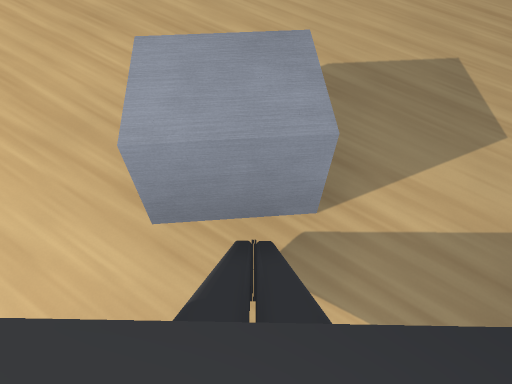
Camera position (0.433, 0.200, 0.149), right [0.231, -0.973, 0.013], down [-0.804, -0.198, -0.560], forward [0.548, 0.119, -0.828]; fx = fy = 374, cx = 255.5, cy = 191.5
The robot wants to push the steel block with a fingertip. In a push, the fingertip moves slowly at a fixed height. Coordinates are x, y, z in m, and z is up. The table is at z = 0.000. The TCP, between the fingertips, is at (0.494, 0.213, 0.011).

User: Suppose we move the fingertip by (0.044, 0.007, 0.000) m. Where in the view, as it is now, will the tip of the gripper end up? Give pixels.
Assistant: (261, 167)

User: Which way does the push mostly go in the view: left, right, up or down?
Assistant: up

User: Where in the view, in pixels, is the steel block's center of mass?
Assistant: (229, 128)

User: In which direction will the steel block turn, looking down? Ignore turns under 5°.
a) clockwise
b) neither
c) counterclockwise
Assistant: c
